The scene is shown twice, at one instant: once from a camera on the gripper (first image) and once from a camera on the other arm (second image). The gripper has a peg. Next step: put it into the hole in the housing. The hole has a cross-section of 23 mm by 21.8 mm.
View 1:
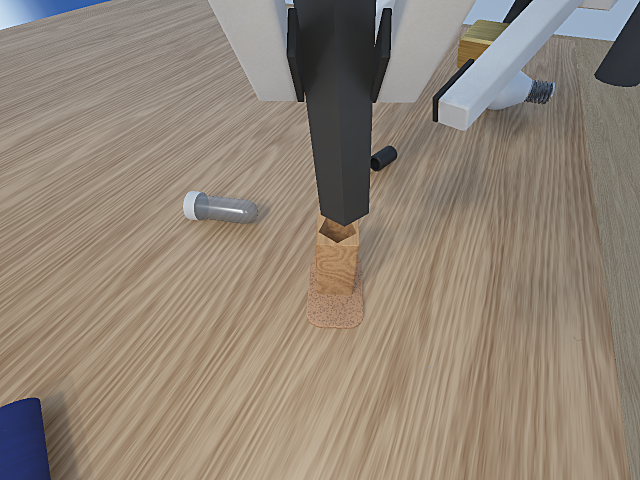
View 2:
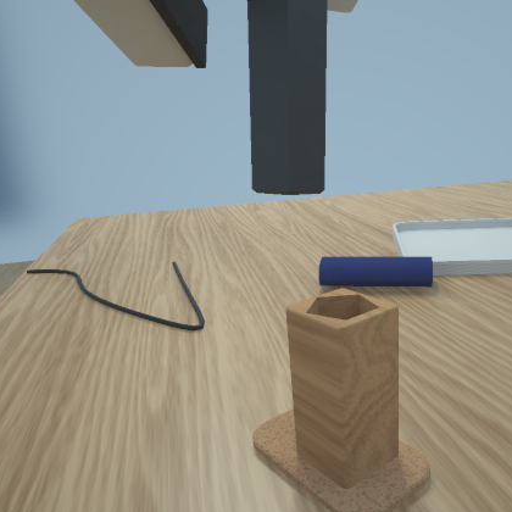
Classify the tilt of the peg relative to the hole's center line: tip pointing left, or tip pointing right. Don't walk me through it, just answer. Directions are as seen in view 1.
Right
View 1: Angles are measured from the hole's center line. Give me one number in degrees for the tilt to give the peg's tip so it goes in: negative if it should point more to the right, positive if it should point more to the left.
+5°
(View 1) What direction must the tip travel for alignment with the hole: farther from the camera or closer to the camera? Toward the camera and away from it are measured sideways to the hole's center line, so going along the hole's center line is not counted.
Farther
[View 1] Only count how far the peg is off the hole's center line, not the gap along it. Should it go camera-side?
No.
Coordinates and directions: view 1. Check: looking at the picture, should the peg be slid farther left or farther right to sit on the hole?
Farther left
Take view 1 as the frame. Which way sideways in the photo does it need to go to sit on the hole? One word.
left
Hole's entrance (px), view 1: (337, 228)
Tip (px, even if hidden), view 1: (344, 210)
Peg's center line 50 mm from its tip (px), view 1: (339, 109)
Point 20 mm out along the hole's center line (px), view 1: (338, 203)
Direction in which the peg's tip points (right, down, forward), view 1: [0.09, 0.65, 0.75]
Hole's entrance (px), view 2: (341, 306)
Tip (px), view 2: (288, 192)
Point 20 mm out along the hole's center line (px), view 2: (339, 244)
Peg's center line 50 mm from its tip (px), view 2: (287, 18)
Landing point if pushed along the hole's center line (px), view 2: (295, 293)
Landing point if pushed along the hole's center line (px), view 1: (341, 254)
